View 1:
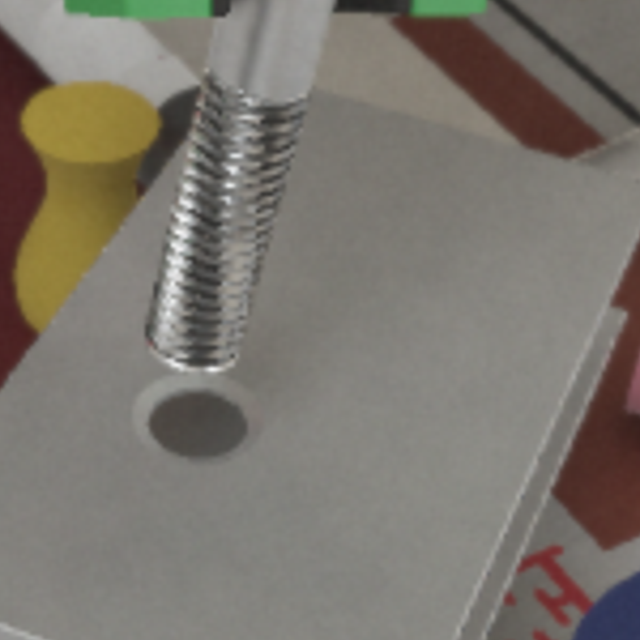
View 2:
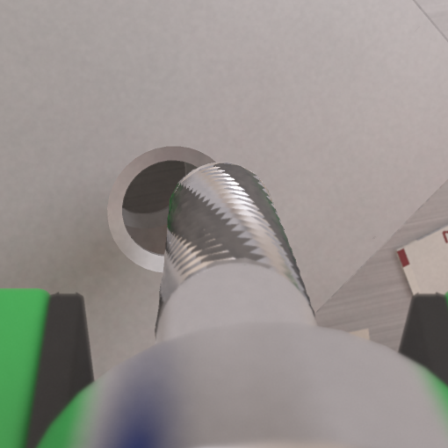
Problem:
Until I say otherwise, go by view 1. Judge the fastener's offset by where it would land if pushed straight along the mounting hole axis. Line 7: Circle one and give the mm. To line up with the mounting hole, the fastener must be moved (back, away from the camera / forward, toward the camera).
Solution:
Back, away from the camera, 4.3 mm
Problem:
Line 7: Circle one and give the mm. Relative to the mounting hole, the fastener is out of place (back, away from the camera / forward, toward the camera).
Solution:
Forward, toward the camera, 4.3 mm
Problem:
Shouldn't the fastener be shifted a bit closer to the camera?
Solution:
No
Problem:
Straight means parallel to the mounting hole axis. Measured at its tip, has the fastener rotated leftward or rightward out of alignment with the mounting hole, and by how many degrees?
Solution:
Leftward, 9°
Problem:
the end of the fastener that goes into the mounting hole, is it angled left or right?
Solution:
left
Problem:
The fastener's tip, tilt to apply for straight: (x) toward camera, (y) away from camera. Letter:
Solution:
y
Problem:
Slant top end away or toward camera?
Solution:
toward
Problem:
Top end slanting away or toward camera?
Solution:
away
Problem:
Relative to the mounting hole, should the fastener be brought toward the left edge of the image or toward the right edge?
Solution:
It should be brought toward the right edge.
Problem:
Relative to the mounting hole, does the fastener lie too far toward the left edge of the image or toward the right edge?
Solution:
It lies too far toward the left edge.
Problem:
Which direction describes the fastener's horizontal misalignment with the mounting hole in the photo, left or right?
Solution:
Left
